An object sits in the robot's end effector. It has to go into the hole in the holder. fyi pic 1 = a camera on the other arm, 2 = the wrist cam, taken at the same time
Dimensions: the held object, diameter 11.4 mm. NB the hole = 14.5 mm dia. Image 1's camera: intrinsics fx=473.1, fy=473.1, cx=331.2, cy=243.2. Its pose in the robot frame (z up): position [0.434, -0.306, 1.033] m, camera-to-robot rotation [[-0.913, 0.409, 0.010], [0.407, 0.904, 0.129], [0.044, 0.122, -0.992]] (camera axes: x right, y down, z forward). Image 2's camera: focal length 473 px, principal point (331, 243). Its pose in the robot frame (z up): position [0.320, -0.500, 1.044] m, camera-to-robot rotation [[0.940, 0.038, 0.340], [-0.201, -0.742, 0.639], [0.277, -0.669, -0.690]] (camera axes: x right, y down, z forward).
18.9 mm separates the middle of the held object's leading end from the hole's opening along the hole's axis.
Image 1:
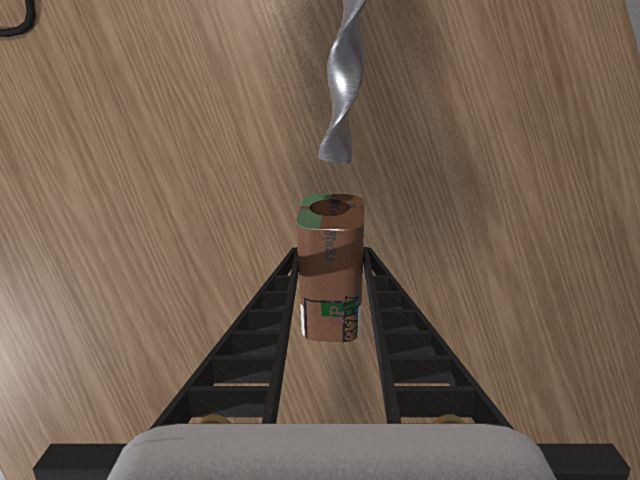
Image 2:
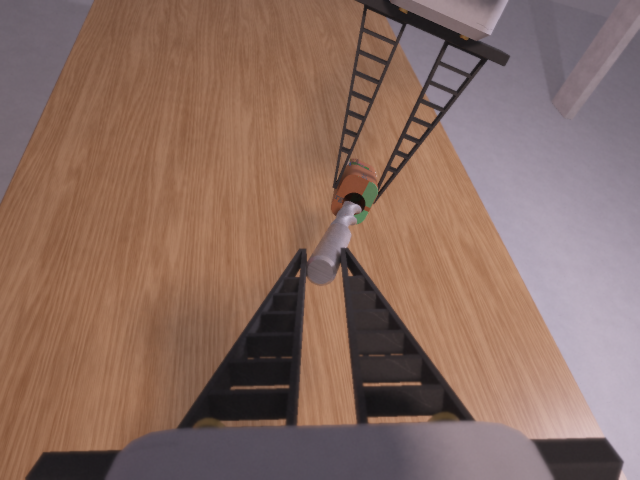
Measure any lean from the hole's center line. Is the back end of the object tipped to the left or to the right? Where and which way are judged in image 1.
right

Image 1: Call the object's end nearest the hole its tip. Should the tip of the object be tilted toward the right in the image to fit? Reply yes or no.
yes
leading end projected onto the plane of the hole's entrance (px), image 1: (335, 211)
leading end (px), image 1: (334, 159)
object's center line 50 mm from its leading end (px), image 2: (342, 227)

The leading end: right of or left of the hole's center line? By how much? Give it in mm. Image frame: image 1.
right, 2 mm

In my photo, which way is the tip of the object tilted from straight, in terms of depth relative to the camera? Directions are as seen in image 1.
Away from the camera

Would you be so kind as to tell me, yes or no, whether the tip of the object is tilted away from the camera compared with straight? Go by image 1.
Yes
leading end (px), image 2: (352, 207)
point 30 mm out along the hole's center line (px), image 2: (353, 219)
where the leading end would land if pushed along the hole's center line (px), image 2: (352, 198)
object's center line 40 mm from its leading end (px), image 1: (350, 30)

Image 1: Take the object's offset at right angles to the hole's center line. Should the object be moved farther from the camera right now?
Yes
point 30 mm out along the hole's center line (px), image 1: (328, 124)
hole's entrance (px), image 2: (353, 203)
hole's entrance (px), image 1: (329, 207)

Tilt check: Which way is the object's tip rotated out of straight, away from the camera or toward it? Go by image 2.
The tip is rotated 6° away from the camera.

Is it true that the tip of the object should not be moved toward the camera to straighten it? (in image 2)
No
